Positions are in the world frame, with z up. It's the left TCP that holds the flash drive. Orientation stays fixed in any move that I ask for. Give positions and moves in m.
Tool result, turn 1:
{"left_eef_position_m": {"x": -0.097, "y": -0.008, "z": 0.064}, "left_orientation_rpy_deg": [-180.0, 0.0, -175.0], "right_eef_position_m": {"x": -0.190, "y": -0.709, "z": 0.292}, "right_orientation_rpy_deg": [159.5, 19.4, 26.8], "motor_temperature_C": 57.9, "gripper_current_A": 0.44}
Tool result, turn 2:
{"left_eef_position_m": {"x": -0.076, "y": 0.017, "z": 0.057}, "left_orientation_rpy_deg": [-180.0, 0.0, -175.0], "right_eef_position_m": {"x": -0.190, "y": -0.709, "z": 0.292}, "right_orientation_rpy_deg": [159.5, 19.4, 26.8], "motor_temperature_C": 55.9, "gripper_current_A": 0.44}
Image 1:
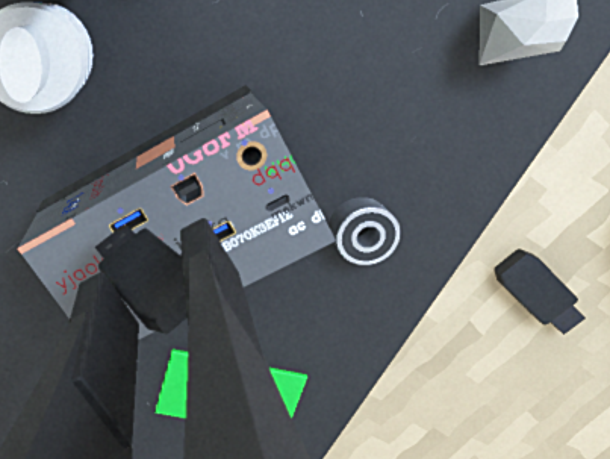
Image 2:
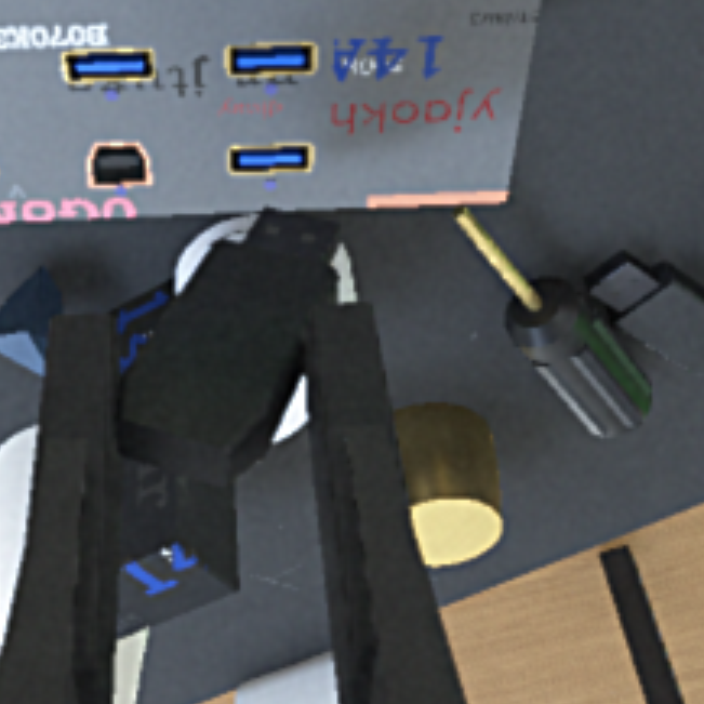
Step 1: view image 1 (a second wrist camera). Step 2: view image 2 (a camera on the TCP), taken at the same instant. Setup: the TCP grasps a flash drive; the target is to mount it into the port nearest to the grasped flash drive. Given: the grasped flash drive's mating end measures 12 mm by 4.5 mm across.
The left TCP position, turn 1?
{"x": -0.097, "y": -0.008, "z": 0.064}
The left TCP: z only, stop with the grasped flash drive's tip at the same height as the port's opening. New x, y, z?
{"x": -0.076, "y": 0.017, "z": 0.044}
